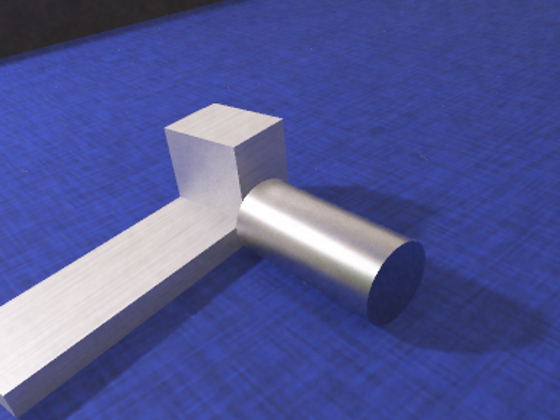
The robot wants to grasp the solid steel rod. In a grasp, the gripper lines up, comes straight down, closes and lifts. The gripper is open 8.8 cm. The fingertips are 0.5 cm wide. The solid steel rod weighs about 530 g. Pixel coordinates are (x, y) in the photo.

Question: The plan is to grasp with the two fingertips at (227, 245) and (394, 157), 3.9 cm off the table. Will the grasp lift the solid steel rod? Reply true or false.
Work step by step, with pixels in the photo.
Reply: Way in: clear.
Between the pads: nothing. They close 0.4 cm short of it.
Answer: false
